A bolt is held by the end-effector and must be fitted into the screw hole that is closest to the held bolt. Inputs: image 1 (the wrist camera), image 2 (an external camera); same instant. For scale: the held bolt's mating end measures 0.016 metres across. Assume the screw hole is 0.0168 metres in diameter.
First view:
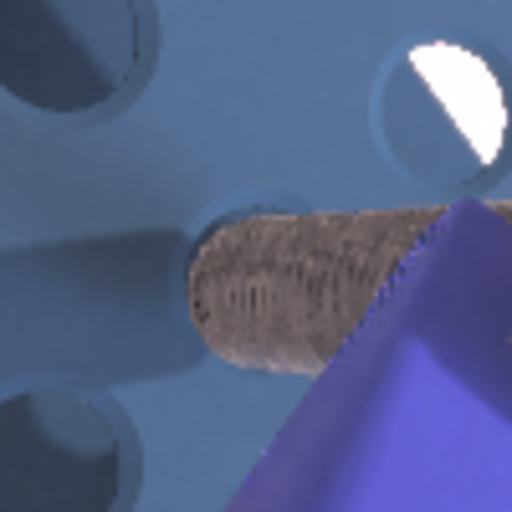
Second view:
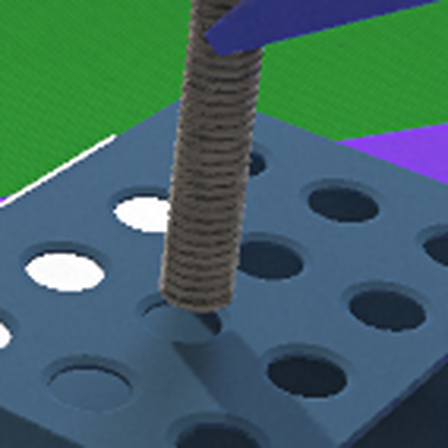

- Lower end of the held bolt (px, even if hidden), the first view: (256, 291)
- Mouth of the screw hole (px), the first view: (260, 281)
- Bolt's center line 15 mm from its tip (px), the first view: (311, 293)
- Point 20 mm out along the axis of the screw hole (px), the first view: (333, 282)
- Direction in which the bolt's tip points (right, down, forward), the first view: [-0.51, 0.05, 0.86]
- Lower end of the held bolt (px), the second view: (196, 294)
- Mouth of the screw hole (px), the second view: (183, 316)
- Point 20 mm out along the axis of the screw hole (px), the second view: (192, 233)
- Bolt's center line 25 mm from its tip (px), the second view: (208, 189)
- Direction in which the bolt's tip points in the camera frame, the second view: [-0.08, 0.93, 0.35]
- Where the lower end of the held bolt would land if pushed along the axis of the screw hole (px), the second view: (192, 324)
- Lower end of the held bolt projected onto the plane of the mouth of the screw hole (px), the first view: (231, 291)
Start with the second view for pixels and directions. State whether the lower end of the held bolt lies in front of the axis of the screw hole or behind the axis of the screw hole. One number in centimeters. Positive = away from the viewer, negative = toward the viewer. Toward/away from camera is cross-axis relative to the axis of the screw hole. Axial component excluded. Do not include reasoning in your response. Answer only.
-0.27
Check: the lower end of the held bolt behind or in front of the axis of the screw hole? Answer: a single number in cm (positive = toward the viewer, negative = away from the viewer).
+0.27
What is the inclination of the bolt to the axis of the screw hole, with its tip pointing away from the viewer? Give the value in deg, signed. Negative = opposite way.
0
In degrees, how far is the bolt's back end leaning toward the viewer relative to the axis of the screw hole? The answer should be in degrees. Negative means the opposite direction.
0
